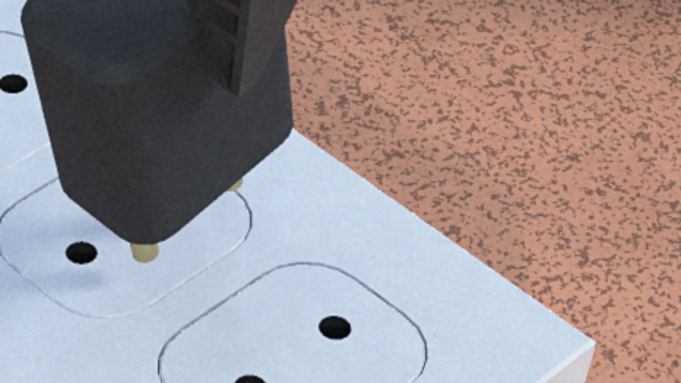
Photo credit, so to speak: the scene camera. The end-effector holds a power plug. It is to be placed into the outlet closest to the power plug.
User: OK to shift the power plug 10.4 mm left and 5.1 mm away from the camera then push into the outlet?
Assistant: No. Swing the power plug's back end 8° right and 9° away from the camera, pivoting on its tip. Then make that move, and push it straight in.
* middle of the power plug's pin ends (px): (188, 218)
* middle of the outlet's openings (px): (124, 225)
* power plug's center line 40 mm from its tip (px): (160, 51)
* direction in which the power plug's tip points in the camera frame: [0.13, 0.53, 0.84]
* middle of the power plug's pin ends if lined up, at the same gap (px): (125, 193)
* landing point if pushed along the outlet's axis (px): (186, 250)
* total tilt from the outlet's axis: 12°
